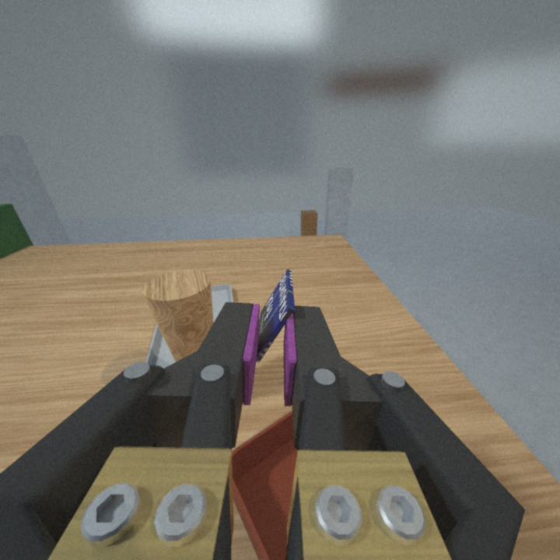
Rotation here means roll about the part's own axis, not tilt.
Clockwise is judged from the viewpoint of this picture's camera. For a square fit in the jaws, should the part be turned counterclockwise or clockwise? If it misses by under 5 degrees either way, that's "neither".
Counterclockwise
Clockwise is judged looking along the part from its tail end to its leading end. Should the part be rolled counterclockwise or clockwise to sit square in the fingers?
Counterclockwise
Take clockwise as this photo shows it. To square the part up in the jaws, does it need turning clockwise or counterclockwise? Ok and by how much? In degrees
Counterclockwise, 26 degrees
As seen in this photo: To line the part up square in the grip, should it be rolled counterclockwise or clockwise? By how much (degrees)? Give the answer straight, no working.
Counterclockwise, 26 degrees
